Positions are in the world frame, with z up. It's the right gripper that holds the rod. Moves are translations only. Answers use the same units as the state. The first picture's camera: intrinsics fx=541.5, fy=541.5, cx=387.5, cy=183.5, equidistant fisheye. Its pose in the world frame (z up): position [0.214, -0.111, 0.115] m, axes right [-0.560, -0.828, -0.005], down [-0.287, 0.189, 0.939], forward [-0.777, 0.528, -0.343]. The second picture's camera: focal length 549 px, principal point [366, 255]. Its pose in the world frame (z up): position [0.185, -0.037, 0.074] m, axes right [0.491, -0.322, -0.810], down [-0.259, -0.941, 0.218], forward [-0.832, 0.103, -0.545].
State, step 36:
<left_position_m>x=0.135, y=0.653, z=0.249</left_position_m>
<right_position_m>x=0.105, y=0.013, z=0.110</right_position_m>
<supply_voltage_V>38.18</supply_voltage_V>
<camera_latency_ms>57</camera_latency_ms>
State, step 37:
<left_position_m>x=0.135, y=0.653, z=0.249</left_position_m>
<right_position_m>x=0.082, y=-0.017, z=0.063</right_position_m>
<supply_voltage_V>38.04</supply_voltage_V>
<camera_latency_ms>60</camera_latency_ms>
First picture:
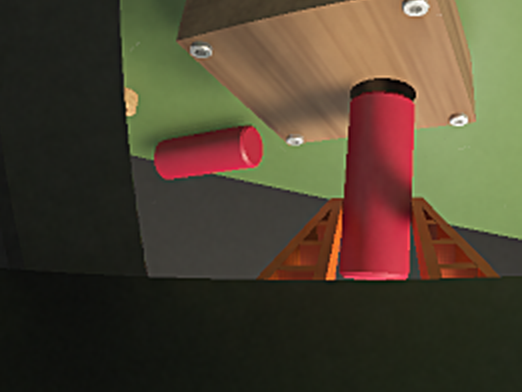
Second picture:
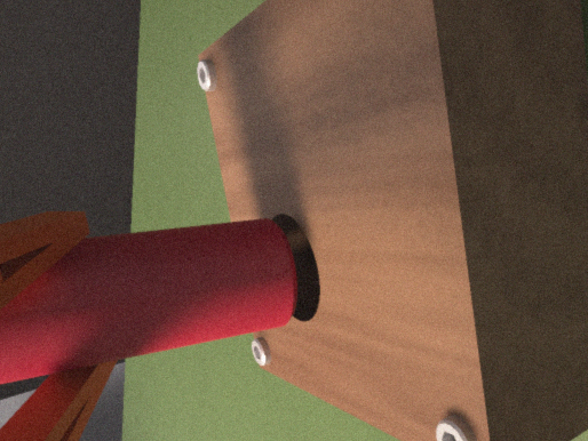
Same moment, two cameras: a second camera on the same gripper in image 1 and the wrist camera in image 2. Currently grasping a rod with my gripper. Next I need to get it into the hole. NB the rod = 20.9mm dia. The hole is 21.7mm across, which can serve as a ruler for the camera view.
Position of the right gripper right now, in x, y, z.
x=0.082, y=-0.017, z=0.063
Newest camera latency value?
60 ms
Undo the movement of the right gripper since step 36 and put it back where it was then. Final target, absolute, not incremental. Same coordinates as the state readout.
x=0.105, y=0.013, z=0.110
